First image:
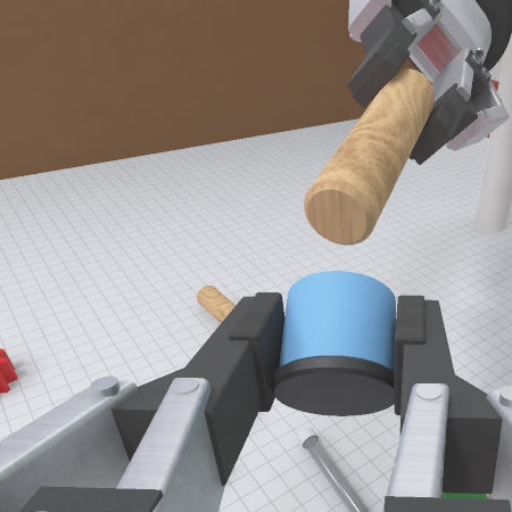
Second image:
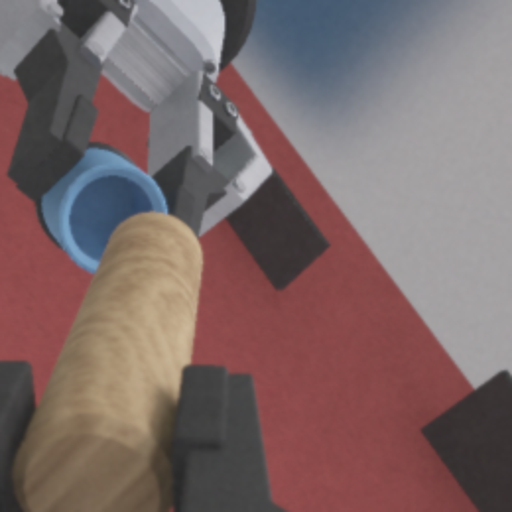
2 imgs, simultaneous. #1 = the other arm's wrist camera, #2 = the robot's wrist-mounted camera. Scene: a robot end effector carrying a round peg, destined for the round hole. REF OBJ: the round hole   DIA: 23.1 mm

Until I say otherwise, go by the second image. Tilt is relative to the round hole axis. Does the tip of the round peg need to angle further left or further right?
Further left
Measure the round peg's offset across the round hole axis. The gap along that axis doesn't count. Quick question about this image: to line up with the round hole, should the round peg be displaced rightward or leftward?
It should be displaced leftward.
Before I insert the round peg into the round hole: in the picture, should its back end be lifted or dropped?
Lifted
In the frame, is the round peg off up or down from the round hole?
down
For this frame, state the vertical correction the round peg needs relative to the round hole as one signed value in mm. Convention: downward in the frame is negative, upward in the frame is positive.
+2 mm
